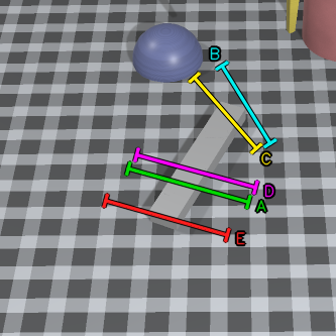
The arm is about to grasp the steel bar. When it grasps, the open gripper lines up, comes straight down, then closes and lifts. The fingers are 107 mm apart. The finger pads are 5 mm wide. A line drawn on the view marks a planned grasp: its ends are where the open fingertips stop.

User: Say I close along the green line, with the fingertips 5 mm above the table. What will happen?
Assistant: It's held firmly, and lifts cleanly.
